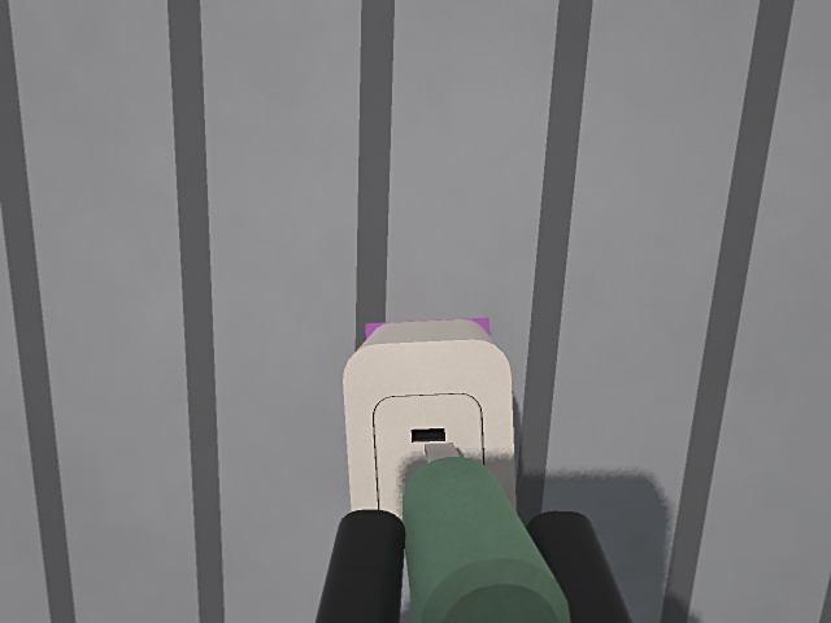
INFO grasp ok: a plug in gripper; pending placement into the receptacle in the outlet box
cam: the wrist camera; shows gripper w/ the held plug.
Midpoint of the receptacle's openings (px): (429, 461)
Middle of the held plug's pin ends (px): (438, 474)
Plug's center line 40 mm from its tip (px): (472, 577)
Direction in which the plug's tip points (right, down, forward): [-0.08, -0.08, 0.99]
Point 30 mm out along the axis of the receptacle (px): (428, 521)
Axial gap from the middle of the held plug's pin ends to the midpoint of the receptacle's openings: 8 mm
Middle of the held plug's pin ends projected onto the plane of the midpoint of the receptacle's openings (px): (438, 461)
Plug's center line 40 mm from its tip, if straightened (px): (441, 579)

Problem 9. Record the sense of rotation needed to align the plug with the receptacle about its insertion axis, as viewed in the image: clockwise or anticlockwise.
anticlockwise

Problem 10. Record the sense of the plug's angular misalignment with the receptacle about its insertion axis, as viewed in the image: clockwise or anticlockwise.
clockwise

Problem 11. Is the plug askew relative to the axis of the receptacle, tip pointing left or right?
Left

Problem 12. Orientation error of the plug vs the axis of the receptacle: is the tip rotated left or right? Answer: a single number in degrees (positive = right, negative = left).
-6

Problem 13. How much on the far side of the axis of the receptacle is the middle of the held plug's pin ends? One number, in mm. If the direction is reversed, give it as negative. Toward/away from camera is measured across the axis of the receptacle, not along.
0
